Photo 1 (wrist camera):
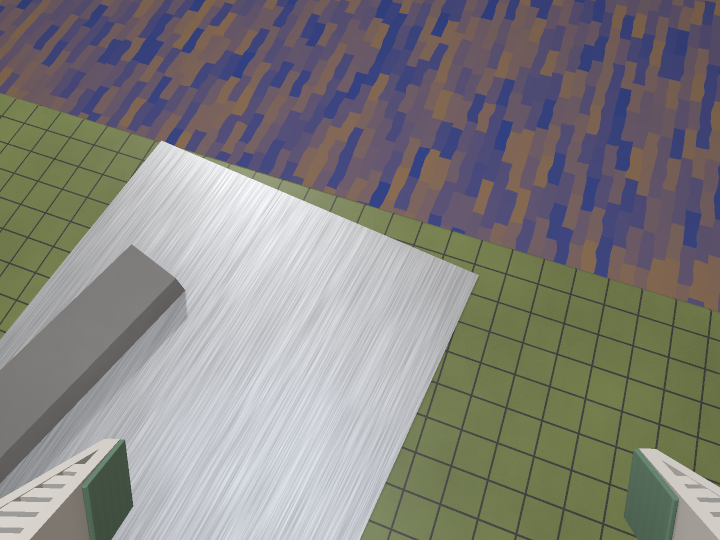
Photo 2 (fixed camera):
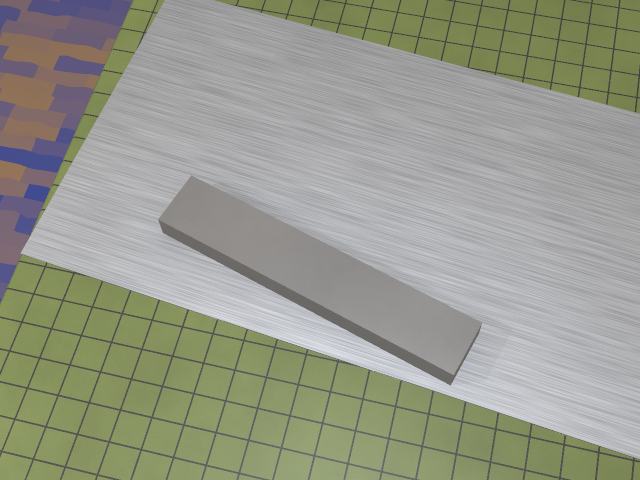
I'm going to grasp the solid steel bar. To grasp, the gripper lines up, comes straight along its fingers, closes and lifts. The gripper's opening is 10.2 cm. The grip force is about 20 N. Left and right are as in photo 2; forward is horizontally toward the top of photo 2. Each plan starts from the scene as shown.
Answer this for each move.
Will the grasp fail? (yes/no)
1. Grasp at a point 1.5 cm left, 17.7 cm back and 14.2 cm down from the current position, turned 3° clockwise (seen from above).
yes
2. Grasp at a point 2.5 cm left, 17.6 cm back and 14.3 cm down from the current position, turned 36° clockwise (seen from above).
no
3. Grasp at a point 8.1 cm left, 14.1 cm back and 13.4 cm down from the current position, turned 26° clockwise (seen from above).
yes
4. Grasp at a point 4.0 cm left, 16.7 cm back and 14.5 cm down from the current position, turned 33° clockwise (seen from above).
no
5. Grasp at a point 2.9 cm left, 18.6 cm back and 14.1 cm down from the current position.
yes
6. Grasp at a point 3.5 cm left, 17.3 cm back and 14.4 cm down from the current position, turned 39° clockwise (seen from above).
no
